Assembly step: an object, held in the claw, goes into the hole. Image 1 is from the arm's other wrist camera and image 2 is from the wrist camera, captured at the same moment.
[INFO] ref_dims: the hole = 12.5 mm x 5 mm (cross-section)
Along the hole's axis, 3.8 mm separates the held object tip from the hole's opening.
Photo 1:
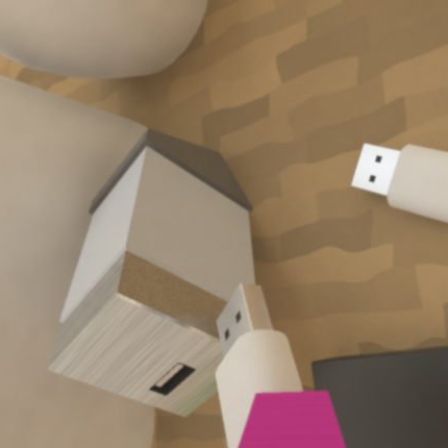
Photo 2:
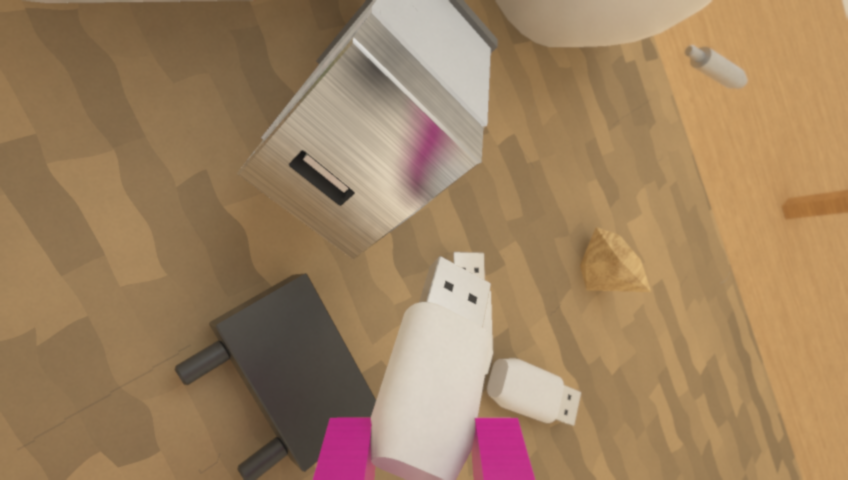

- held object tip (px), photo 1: (237, 303)
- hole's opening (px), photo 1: (172, 379)
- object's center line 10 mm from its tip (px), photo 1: (248, 345)
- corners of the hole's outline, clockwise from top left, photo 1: (148, 389), (178, 361), (197, 369), (166, 396)
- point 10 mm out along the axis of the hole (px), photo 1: (169, 417)
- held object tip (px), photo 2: (460, 274)
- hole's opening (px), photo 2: (322, 179)
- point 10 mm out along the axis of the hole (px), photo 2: (305, 211)
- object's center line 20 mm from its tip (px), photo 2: (438, 364)
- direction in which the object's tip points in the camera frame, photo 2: [0.24, -0.73, 0.65]
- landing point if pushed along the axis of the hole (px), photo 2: (461, 261)
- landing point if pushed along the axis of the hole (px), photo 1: (237, 289)
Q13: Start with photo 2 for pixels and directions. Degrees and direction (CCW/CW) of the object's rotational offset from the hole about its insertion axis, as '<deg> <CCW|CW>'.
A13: 15 CCW
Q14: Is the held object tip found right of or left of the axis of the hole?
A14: right
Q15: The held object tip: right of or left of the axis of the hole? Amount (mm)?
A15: 30.4 mm right
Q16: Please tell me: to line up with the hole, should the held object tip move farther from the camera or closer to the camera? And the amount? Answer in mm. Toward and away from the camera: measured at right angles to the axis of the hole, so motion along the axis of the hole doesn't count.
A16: 10.8 mm closer
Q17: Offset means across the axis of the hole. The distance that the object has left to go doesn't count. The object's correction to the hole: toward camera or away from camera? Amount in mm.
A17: Toward camera, 10.8 mm.
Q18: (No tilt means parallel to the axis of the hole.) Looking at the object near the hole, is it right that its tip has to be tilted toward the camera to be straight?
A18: No
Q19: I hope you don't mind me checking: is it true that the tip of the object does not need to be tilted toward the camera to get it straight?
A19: Yes
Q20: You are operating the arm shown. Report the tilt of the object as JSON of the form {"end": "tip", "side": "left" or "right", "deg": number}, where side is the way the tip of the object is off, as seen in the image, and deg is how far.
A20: {"end": "tip", "side": "right", "deg": 5}
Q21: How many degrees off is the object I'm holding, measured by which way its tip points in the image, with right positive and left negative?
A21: 5°
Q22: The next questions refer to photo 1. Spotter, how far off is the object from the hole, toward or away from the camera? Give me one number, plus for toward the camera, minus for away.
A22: +29.4 mm
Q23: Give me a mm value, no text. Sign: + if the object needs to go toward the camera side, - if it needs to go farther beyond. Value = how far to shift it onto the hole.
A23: -29.4
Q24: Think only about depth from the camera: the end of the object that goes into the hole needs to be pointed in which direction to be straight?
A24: Away from the camera
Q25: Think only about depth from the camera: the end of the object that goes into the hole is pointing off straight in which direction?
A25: Toward the camera
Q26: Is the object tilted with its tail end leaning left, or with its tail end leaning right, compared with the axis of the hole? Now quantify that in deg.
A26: 9° right
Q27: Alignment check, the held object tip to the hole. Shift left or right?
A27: left
